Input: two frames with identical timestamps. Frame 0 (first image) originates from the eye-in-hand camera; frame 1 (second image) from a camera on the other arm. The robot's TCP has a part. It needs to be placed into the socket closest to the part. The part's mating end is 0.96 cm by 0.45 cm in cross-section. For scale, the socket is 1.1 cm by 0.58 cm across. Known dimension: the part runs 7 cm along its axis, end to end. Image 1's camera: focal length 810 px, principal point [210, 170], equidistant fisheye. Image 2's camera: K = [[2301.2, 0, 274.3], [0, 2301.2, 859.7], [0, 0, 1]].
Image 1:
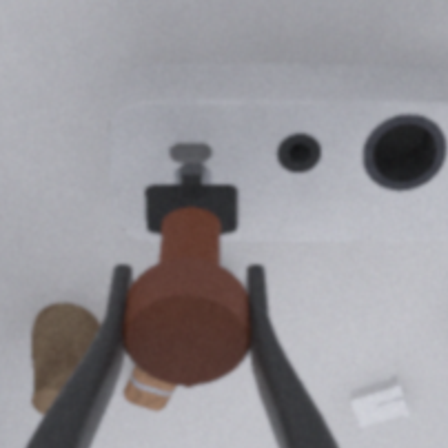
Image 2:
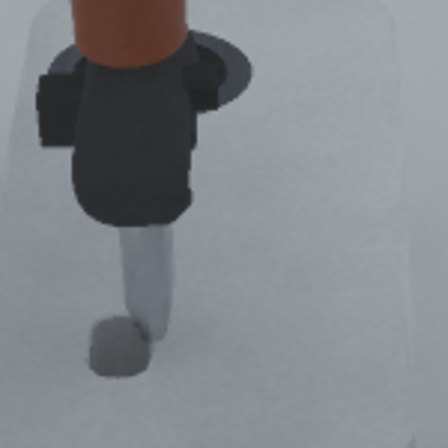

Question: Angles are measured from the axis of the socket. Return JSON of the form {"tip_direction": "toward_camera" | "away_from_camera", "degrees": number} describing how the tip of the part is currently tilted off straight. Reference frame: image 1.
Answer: {"tip_direction": "away_from_camera", "degrees": 2}

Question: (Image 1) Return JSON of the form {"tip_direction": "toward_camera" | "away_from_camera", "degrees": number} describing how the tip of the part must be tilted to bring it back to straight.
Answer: {"tip_direction": "toward_camera", "degrees": 2}

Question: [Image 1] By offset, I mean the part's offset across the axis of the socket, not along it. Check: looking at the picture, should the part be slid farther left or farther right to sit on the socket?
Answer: Farther left

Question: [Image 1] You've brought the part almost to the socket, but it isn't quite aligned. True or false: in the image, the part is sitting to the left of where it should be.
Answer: False

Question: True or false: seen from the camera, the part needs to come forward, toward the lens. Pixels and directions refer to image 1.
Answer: True
